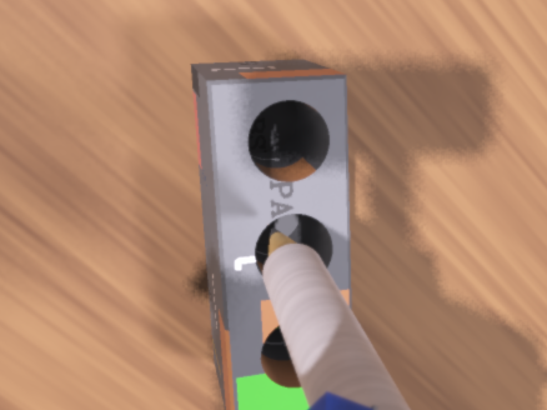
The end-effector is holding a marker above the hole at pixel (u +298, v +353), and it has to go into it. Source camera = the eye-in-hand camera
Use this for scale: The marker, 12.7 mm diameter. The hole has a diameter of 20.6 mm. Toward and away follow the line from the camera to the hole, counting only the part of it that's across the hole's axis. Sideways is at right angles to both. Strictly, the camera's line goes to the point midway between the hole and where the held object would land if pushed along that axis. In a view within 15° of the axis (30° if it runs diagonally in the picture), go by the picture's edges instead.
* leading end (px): [273, 230]
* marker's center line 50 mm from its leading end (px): [314, 318]
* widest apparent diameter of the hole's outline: 78 px
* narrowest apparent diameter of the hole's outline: 67 px
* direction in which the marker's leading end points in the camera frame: [-0.26, -0.28, 0.92]
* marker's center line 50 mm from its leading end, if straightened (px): [323, 311]
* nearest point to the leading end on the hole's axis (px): [305, 367]
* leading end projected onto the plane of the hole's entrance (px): [267, 220]

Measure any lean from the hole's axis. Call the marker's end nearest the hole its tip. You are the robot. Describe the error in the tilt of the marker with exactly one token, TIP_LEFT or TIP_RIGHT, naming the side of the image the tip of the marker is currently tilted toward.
TIP_RIGHT

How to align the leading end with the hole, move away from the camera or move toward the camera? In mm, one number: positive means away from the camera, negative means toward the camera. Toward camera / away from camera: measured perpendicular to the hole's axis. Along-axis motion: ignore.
+37.4

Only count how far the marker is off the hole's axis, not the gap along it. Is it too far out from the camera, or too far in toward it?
Too far in toward the camera, 37.4 mm.
